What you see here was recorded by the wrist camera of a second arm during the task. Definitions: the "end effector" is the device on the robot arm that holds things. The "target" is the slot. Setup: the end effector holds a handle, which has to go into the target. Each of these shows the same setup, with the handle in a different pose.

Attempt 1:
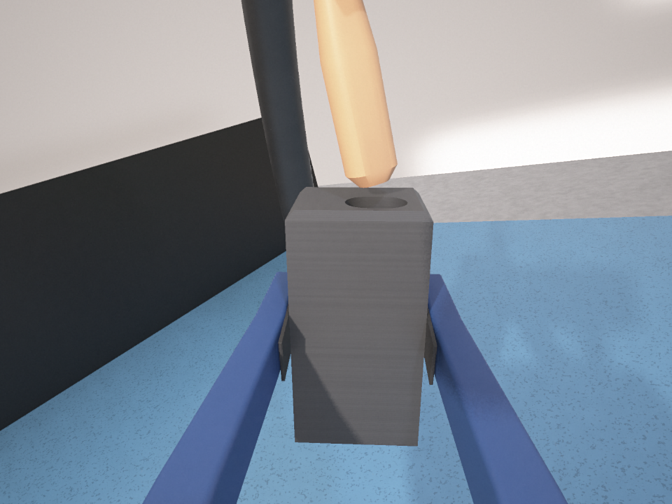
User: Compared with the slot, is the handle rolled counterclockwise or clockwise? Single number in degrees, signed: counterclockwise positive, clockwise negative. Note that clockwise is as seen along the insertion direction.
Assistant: 22
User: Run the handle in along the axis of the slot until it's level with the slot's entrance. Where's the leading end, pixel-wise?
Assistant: (373, 200)

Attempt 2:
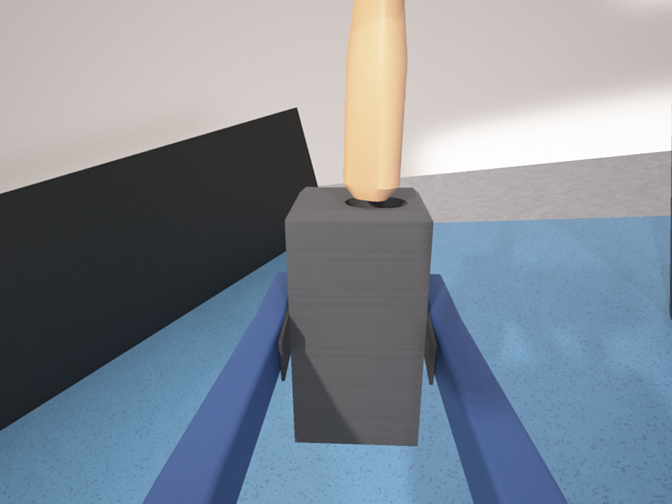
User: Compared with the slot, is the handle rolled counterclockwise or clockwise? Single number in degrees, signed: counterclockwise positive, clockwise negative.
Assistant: -23
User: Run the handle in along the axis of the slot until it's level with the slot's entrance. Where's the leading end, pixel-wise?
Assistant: (370, 207)

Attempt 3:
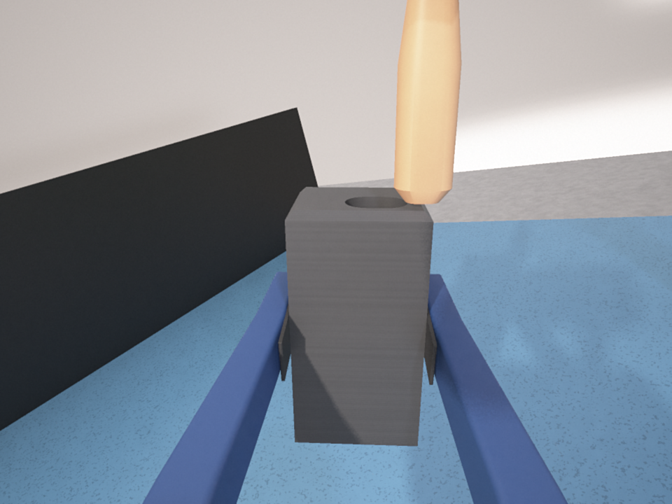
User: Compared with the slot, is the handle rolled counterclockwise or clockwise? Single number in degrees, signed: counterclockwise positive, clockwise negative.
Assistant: 1
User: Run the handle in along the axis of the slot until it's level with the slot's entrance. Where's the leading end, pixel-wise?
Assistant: (421, 208)

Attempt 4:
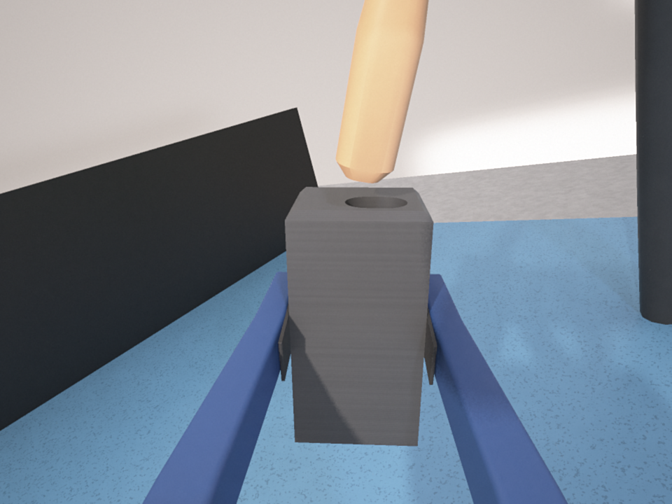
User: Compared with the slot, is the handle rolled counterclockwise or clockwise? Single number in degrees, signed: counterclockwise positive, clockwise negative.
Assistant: 2
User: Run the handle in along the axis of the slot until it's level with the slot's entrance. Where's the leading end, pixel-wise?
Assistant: (361, 210)

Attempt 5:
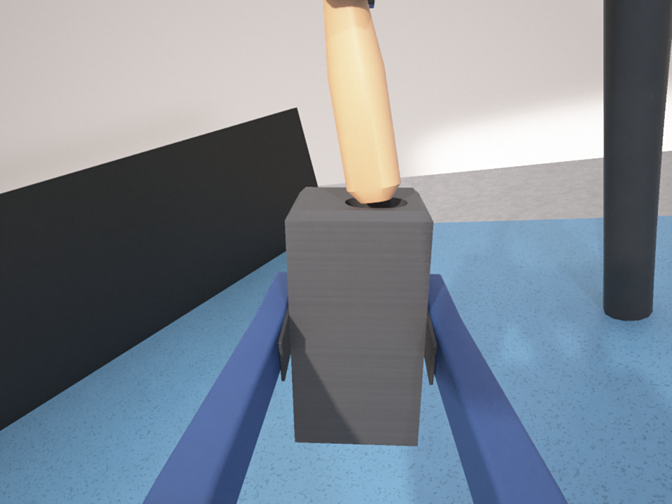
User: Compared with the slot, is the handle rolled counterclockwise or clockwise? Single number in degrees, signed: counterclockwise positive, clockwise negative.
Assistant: -18
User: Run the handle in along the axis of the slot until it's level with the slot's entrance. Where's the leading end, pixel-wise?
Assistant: (375, 203)

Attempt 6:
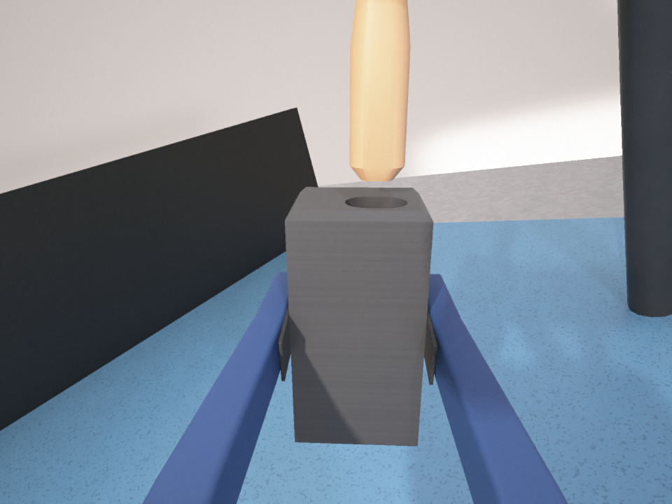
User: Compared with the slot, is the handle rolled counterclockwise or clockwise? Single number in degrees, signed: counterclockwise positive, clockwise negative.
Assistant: 0
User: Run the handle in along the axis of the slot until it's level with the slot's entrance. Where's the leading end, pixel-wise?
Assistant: (376, 202)

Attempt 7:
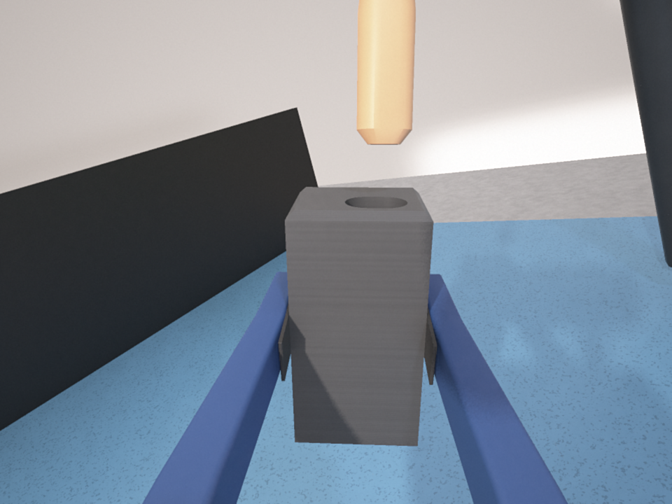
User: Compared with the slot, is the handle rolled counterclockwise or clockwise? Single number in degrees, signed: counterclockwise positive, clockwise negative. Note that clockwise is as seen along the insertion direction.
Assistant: 10
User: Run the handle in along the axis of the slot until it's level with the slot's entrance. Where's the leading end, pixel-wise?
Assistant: (382, 200)

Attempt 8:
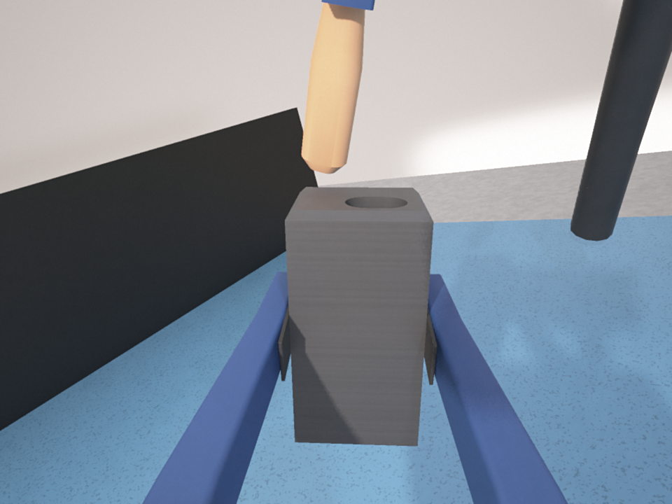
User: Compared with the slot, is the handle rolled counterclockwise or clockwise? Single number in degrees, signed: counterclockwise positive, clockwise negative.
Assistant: -13
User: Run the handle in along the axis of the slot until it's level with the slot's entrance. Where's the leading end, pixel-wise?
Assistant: (323, 182)
